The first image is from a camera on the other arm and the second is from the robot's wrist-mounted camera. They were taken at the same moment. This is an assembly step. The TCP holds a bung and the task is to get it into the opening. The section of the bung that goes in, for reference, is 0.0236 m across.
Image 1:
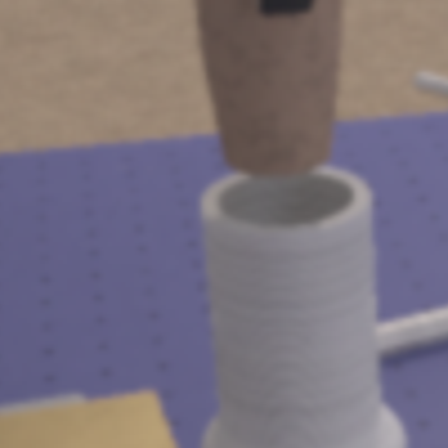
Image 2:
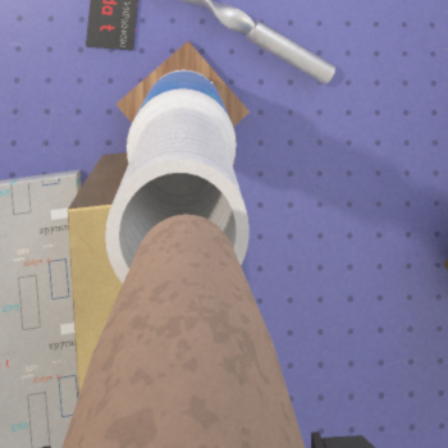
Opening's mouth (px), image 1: (285, 197)
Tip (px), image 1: (277, 156)
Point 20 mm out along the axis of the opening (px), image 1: (279, 87)
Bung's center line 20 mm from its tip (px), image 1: (271, 43)
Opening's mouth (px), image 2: (178, 232)
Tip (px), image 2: (185, 267)
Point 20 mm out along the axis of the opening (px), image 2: (174, 314)
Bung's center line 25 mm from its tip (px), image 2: (183, 429)
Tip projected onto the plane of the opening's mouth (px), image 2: (185, 238)
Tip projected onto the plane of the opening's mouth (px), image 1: (280, 201)
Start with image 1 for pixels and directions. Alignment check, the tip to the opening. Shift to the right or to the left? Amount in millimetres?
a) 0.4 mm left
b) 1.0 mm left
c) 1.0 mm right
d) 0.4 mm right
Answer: c
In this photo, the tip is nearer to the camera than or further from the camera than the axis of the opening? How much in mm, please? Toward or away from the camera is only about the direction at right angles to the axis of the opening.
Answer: Nearer, 1.7 mm
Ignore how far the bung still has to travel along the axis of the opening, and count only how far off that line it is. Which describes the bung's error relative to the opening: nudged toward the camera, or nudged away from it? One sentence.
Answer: It's nudged toward the camera.
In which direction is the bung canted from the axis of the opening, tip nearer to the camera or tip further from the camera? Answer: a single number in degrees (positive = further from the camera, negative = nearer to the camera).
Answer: 0.0
